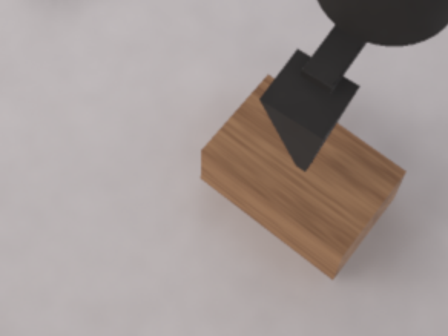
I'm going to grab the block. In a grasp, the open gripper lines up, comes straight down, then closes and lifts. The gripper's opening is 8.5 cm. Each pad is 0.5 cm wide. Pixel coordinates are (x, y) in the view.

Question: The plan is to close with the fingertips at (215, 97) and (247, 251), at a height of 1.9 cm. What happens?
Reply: It slips out as the fingers close.
